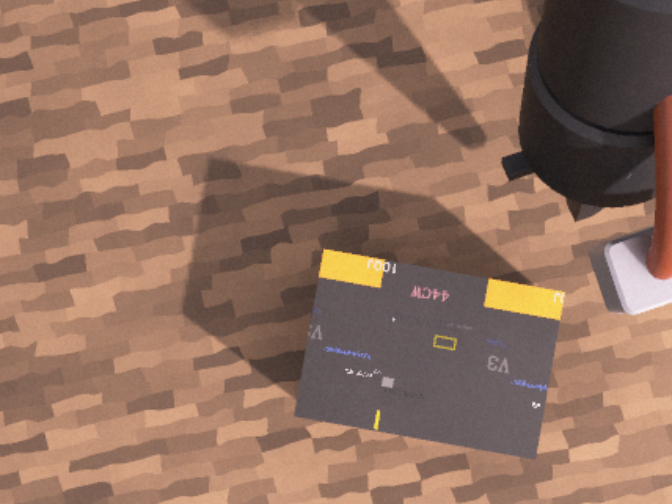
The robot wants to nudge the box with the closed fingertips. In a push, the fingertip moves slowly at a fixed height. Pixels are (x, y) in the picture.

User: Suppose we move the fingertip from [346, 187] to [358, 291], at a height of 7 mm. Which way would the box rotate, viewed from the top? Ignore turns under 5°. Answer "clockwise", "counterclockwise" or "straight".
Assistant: counterclockwise
